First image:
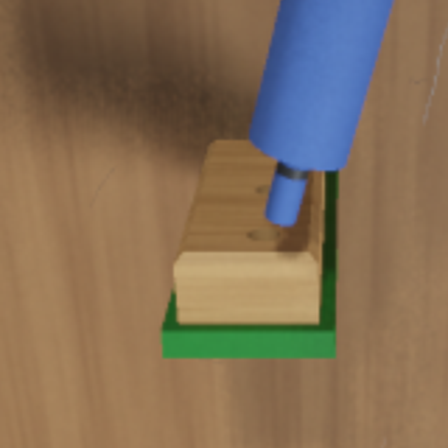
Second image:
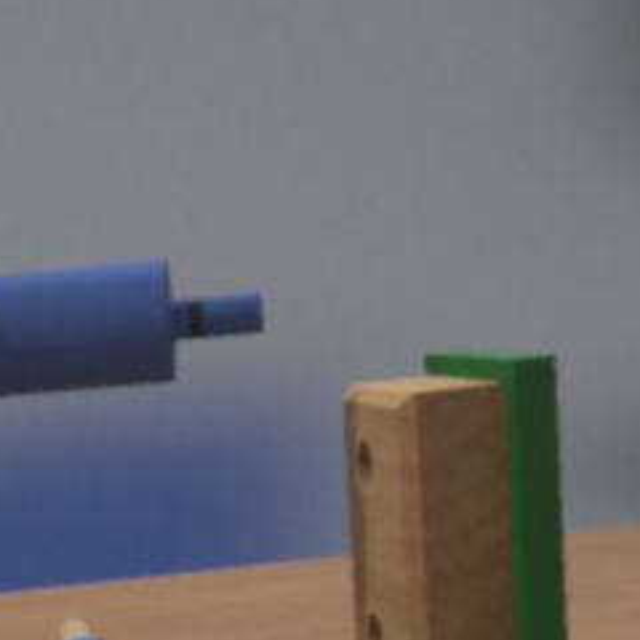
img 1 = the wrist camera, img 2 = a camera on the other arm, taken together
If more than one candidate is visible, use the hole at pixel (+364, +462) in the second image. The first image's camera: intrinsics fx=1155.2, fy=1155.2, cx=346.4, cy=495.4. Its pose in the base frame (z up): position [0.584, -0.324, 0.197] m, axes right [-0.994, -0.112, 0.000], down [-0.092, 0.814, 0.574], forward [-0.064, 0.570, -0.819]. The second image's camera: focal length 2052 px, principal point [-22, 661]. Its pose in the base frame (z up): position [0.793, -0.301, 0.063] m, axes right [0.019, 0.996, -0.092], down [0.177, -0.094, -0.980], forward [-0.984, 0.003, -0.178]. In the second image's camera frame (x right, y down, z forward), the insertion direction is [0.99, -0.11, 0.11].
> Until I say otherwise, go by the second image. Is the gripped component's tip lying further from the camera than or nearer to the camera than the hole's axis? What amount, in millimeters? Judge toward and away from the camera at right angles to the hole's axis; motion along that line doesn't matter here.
further, 2.3 mm
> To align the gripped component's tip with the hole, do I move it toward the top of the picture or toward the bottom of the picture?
down
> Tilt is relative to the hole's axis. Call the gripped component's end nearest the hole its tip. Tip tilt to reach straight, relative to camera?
15.9° away from the camera.
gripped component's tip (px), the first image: [279, 218]
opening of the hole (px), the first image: [263, 234]
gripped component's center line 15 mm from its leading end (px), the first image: [310, 101]
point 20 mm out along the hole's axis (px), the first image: [257, 89]
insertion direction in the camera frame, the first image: [0.00, 0.82, 0.57]
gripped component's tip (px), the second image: [262, 312]
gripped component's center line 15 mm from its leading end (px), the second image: [113, 326]
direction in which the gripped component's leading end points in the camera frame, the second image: [0.99, -0.06, -0.16]
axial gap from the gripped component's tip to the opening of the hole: 8.5 mm
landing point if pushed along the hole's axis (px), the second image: [345, 304]
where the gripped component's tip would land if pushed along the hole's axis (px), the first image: [281, 281]
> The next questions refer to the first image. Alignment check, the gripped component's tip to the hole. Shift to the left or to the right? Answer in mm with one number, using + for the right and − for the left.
-2.2
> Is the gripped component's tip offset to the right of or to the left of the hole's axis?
right
